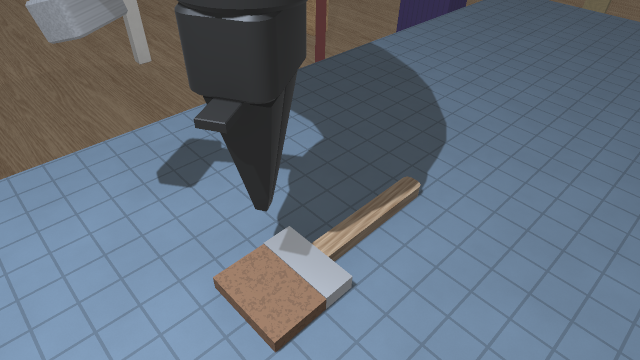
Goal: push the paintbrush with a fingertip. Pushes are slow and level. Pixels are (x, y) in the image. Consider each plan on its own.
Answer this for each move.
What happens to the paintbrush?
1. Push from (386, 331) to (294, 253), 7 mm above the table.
It slides, and turns clockwise by about 20° (seen from above).
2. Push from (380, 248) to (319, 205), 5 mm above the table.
It slides, and turns counterclockwise by about 35° (seen from above).
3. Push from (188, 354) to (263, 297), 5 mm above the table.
It slides along with almost no turn.
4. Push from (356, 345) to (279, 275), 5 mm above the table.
It slides, and turns clockwise by about 20° (seen from above).
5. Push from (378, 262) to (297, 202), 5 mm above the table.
It slides, and turns counterclockwise by about 45° (seen from above).
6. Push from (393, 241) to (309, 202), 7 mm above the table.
It slides, and turns counterclockwise by about 35° (seen from above).
